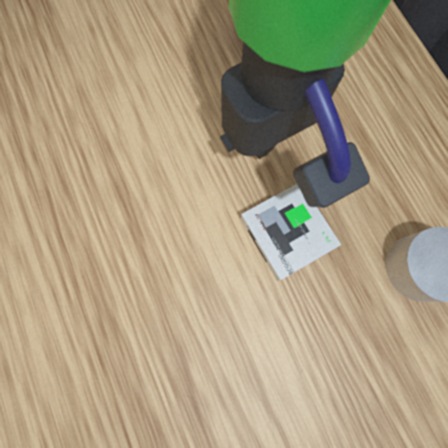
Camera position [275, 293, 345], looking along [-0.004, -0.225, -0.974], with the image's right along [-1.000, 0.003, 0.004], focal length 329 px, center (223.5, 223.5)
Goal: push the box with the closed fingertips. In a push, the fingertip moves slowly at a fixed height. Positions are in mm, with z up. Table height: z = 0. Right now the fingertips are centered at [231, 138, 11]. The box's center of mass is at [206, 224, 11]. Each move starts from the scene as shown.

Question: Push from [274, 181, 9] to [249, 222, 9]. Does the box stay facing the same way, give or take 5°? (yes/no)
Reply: no

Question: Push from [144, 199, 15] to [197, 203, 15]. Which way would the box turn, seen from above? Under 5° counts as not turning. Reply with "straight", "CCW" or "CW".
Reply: CCW

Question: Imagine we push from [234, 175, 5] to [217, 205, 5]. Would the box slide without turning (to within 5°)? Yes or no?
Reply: Yes

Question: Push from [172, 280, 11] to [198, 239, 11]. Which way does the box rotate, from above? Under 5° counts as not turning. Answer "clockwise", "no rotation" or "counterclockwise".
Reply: no rotation

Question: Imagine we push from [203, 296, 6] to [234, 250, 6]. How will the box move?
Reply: It slides, and turns clockwise by about 25° (seen from above).

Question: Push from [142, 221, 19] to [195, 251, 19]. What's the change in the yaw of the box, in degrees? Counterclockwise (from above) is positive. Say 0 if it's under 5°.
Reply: -36

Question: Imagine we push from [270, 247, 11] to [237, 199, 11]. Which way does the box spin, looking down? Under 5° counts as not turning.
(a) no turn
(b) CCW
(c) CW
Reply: c

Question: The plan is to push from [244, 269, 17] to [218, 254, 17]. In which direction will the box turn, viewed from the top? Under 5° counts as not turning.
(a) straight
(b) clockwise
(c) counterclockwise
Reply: c
